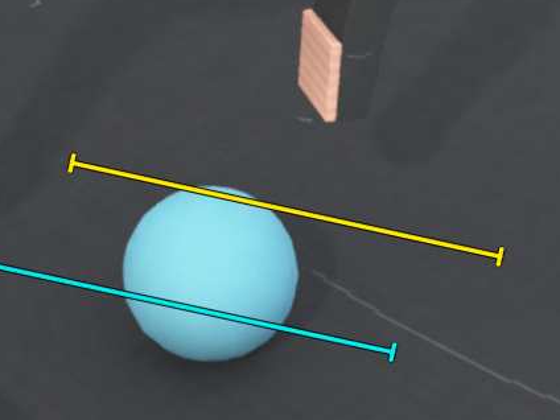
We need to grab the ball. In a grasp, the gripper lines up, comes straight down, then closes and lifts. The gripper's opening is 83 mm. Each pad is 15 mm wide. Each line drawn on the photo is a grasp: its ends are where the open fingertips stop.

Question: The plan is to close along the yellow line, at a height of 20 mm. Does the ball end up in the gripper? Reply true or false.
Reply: false
